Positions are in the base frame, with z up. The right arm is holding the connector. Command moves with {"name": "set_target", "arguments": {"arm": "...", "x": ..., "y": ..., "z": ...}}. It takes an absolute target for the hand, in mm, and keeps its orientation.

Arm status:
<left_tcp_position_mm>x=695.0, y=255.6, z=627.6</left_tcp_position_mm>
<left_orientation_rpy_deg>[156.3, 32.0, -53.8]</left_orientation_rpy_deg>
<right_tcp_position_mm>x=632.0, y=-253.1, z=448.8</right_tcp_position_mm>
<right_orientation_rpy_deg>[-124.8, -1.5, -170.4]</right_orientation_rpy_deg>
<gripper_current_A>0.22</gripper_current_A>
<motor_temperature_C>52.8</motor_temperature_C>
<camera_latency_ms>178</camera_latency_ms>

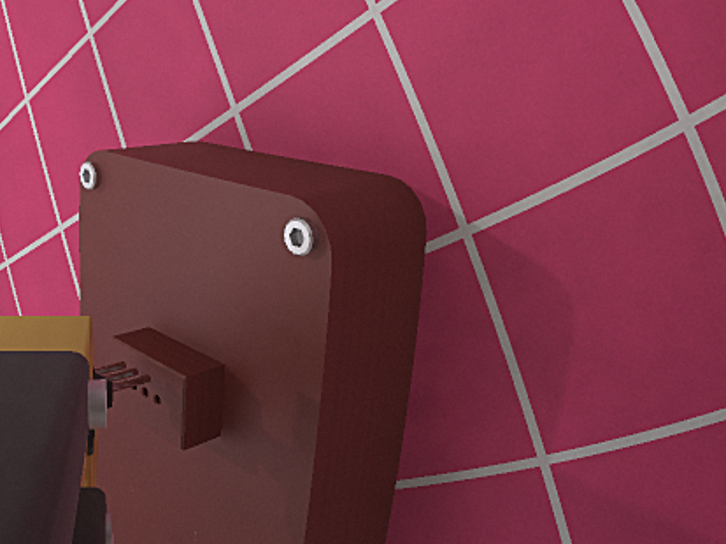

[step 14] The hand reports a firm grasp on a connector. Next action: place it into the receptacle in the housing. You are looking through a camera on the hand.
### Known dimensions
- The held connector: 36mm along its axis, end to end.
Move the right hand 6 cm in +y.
{"name": "set_target", "arguments": {"arm": "right", "x": 632.0, "y": -193.1, "z": 448.8}}
